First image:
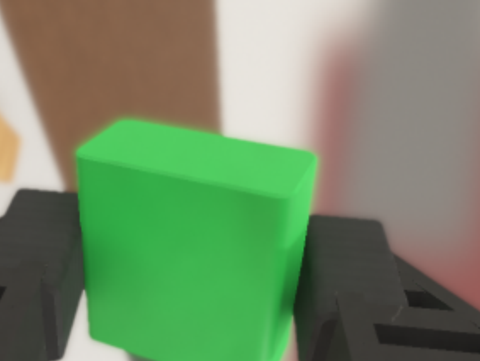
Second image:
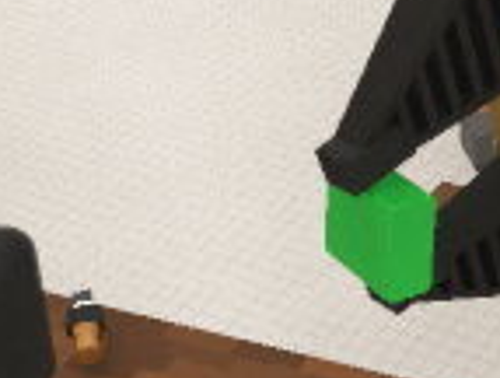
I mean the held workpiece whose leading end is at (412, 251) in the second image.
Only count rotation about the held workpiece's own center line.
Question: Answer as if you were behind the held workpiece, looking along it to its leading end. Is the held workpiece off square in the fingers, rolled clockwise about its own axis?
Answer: no
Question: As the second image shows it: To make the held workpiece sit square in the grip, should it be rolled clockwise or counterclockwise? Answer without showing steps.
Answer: counterclockwise
